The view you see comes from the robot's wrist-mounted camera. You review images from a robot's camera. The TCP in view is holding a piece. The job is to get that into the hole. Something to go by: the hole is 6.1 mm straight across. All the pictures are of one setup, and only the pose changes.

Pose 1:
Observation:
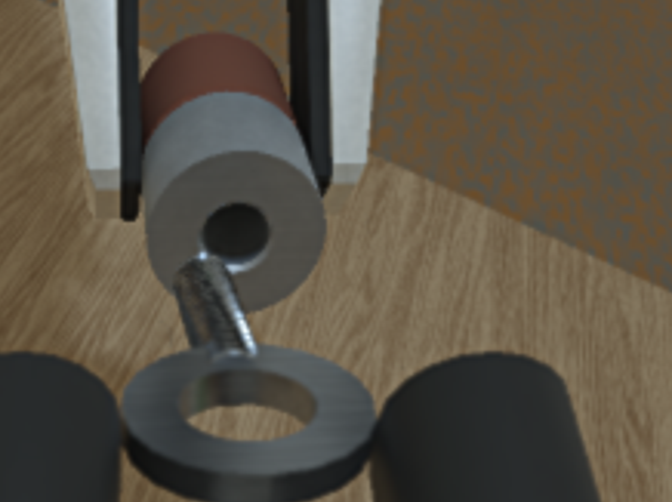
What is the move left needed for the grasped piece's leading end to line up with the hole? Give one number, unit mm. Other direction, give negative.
-3.6

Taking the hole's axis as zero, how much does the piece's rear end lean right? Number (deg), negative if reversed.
4

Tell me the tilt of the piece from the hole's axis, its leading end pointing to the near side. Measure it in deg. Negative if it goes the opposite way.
-3

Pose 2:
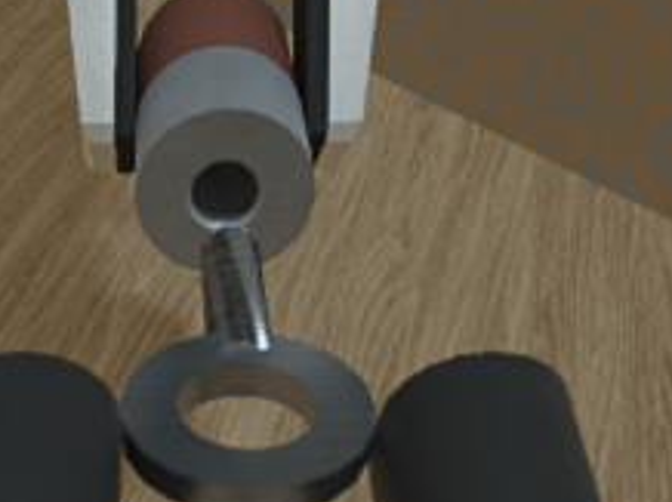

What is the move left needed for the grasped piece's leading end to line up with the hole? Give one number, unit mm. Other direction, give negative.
0.0

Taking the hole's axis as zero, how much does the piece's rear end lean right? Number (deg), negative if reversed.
0

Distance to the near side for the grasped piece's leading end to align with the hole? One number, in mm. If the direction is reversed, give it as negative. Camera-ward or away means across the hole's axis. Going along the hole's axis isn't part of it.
0.0

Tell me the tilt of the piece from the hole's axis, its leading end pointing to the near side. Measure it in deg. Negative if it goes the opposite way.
0

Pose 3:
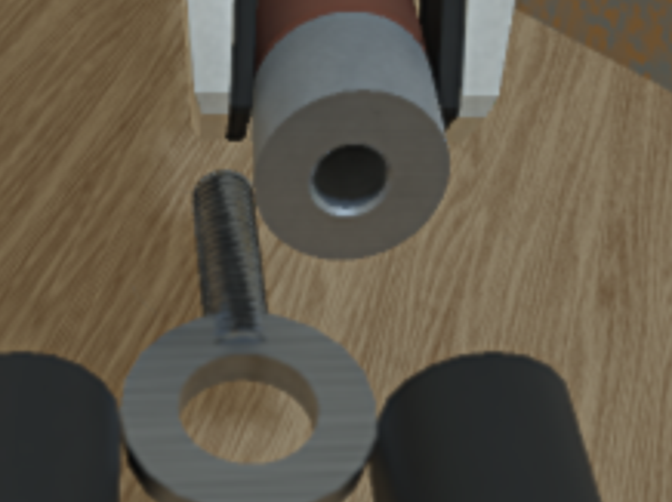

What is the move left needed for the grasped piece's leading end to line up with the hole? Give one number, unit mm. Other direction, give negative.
-10.3

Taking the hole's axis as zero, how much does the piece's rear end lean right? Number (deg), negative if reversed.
3

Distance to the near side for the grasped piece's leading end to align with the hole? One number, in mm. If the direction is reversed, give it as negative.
-3.3

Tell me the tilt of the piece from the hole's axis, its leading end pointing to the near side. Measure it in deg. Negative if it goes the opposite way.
10

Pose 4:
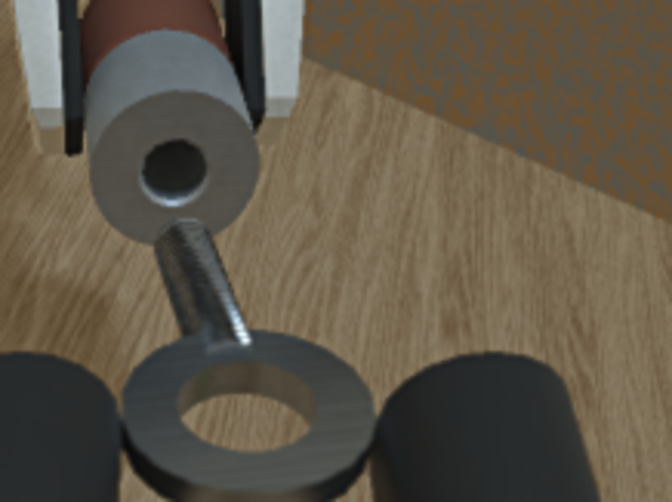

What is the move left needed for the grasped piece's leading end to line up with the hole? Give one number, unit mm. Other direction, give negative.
-0.6

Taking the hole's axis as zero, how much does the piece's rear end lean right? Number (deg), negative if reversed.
5

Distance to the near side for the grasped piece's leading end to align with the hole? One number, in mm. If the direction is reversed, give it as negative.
-2.6

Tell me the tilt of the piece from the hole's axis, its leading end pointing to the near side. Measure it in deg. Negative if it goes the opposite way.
2

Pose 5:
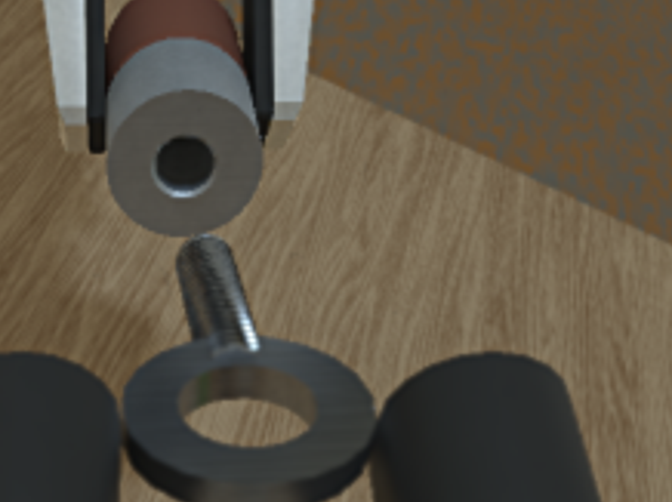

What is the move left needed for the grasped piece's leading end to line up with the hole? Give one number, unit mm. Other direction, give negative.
0.7

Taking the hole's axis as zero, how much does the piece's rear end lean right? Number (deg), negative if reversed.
4

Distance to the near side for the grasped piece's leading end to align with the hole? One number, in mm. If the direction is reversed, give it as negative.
-4.5

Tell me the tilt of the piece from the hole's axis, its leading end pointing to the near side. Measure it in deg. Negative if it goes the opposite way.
-1

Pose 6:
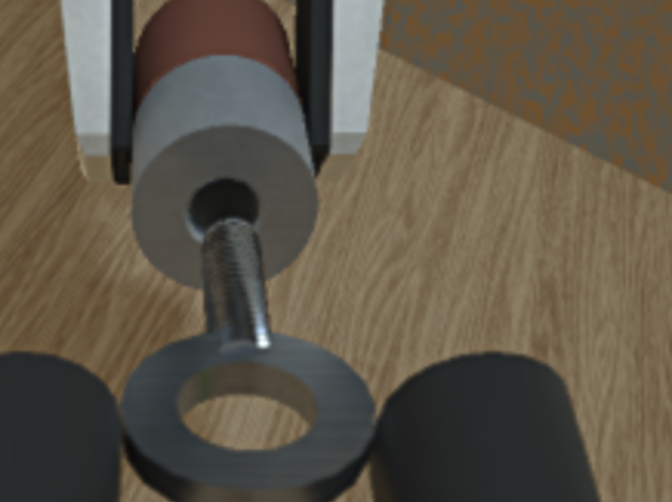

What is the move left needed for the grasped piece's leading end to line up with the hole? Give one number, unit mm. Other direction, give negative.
0.3

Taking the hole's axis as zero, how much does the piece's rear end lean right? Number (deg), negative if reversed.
0

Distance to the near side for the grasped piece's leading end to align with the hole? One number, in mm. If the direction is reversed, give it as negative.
0.2

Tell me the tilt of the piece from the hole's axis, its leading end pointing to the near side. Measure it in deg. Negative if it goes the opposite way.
0

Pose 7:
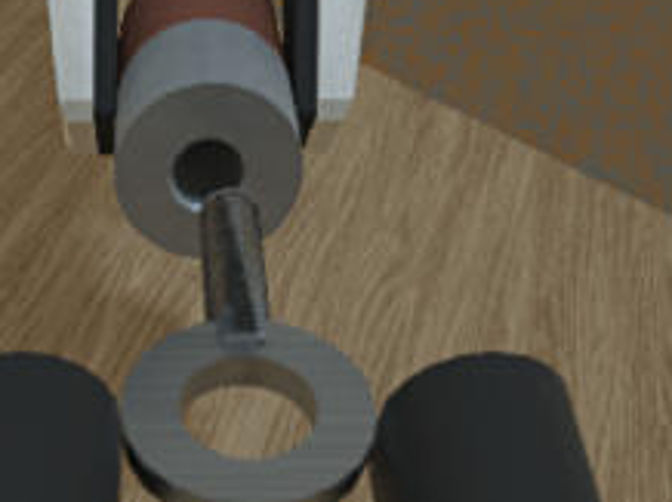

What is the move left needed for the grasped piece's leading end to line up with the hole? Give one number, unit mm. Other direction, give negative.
1.4

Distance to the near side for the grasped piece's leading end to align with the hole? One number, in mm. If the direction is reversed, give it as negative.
0.4

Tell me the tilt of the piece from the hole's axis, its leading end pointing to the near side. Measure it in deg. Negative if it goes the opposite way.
9

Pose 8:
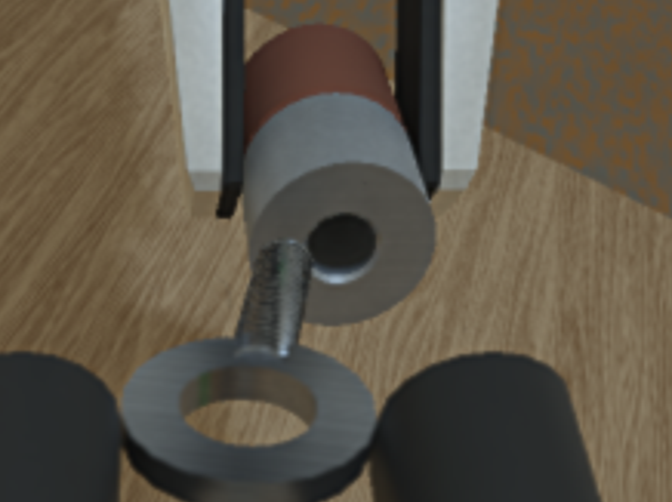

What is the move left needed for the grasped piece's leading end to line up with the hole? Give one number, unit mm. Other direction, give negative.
-4.9

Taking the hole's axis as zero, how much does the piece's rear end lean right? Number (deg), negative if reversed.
-10

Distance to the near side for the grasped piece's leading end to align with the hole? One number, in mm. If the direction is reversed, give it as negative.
-2.2

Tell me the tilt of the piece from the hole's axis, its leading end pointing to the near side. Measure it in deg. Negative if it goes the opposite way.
-6
